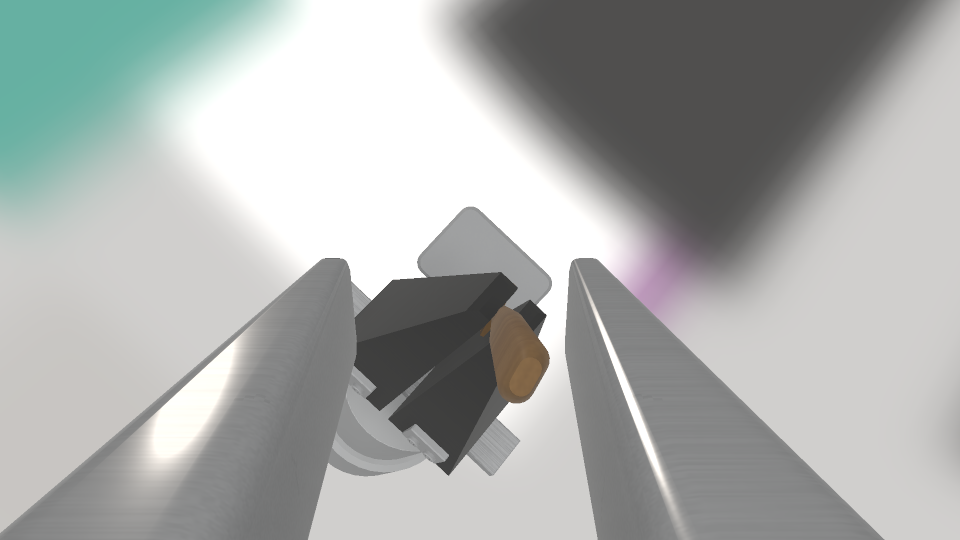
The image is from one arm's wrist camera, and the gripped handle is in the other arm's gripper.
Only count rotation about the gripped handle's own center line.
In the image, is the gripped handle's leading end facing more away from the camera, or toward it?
Toward
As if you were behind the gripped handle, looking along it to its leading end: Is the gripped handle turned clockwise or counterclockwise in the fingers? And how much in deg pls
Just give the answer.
14° clockwise
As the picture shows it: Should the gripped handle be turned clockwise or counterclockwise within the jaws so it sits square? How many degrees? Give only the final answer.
14° clockwise
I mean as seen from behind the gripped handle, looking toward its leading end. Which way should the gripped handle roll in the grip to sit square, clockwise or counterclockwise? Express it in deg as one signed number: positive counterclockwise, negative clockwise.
14
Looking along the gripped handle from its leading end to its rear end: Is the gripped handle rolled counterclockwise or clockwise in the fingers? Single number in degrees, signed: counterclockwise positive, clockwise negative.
14
